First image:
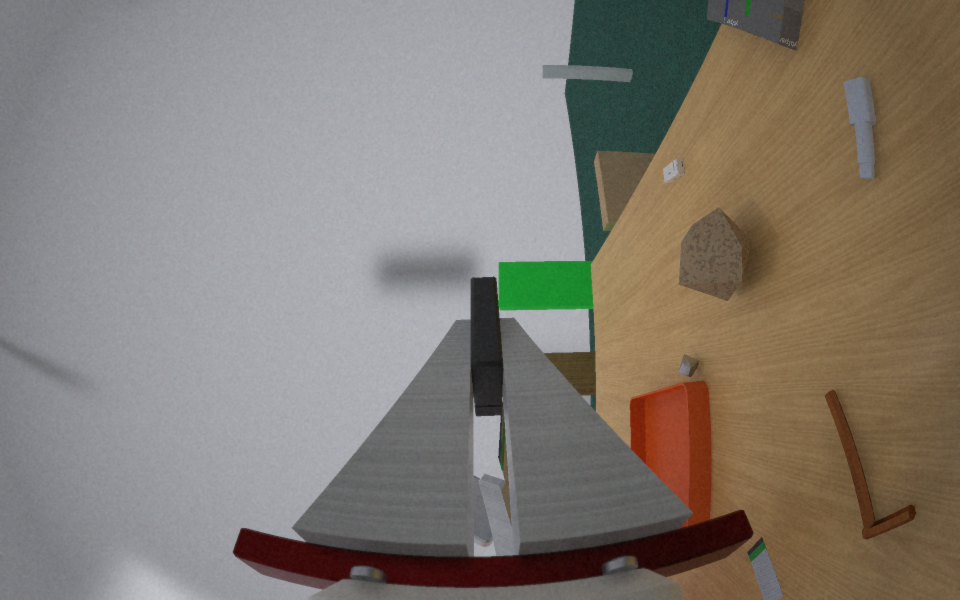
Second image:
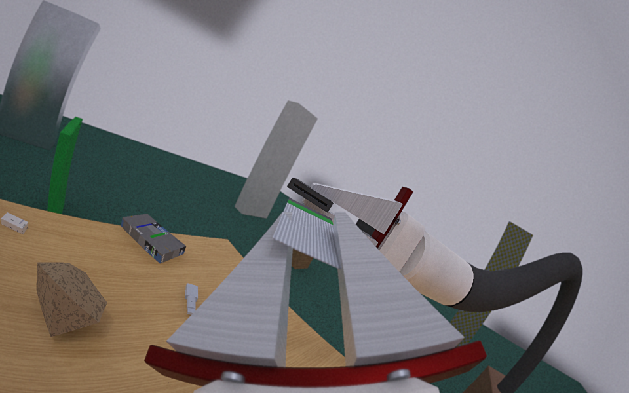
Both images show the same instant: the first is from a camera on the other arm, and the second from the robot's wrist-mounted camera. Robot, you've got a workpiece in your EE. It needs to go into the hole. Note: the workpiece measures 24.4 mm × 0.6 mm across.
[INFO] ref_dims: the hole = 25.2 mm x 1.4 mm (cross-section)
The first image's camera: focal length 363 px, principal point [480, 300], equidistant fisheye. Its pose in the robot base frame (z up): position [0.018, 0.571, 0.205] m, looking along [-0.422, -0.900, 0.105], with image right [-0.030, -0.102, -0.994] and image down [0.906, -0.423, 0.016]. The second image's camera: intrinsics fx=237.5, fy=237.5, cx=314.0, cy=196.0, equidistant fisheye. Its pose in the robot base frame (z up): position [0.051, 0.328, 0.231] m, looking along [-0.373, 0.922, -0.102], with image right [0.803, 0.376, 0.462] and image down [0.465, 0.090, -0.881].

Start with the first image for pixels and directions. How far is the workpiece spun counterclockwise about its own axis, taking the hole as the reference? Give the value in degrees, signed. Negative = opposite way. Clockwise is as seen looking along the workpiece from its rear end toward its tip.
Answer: 5.1

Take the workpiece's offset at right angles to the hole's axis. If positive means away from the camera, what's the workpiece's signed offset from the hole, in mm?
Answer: -4 mm
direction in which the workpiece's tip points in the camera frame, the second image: [-0.01, -0.22, 0.98]
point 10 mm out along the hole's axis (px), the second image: [309, 195]
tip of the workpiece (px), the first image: [500, 428]

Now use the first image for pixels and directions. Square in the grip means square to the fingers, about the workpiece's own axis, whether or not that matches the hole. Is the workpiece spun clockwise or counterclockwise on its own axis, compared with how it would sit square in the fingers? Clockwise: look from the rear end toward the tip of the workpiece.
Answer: clockwise

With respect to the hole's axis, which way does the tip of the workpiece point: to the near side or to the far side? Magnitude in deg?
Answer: far side, 6.9°

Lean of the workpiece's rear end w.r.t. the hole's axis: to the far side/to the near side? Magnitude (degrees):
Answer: near side, 6.9°

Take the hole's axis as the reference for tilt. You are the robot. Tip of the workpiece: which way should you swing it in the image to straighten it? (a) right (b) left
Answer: a

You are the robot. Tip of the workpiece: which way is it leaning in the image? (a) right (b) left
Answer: b
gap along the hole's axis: 30 mm
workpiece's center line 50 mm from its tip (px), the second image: [309, 251]
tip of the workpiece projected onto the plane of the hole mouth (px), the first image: [501, 382]
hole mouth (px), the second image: [310, 194]
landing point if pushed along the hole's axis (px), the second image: [312, 204]
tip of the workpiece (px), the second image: [310, 208]
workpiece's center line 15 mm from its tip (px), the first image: [505, 448]

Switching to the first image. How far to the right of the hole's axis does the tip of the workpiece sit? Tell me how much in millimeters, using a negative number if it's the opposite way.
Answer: 4

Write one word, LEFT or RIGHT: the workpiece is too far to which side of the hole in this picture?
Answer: RIGHT
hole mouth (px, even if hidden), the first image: [487, 370]

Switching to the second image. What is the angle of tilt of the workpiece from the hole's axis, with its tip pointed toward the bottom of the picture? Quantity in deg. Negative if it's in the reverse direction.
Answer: -9.9

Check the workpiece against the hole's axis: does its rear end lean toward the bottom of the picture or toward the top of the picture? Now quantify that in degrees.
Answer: down, 9.9°
